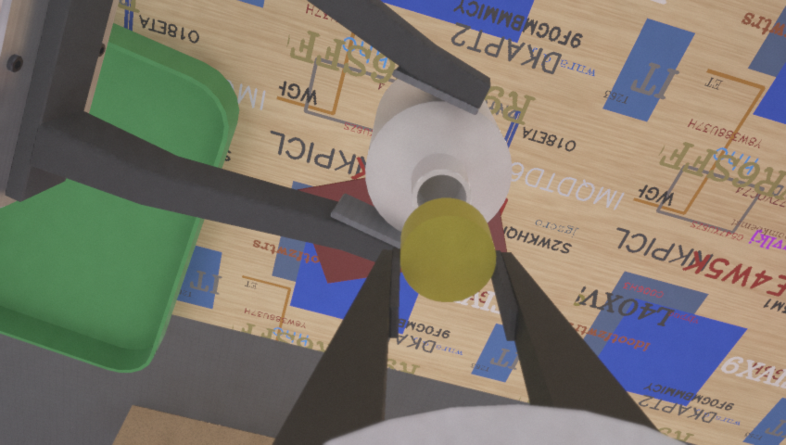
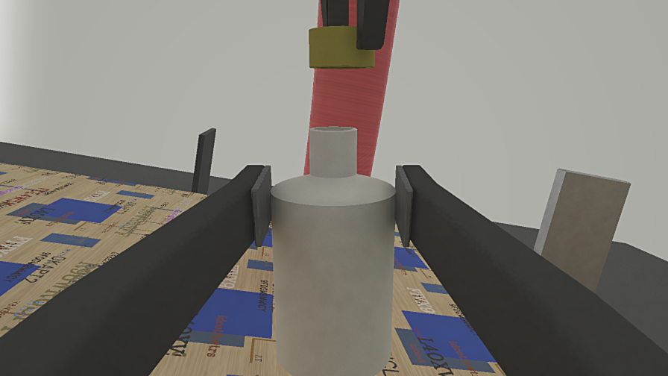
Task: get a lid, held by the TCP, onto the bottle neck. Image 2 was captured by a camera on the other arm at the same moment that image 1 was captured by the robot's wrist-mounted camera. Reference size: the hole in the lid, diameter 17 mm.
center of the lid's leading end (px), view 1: (445, 239)
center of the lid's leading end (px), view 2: (341, 67)
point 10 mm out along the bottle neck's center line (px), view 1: (443, 211)
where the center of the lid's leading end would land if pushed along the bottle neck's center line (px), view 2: (341, 128)
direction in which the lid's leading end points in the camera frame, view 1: [0.02, -0.38, 0.93]
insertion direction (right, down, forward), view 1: [0.02, -0.38, 0.93]
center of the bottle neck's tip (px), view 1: (441, 198)
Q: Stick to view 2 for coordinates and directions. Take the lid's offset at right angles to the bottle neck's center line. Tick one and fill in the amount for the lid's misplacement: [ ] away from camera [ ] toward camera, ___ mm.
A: Away from camera, 1.4 mm
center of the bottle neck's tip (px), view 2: (333, 128)
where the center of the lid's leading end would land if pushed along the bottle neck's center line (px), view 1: (441, 209)
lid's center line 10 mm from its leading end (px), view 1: (447, 256)
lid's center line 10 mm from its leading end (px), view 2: (341, 36)
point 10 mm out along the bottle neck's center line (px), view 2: (332, 98)
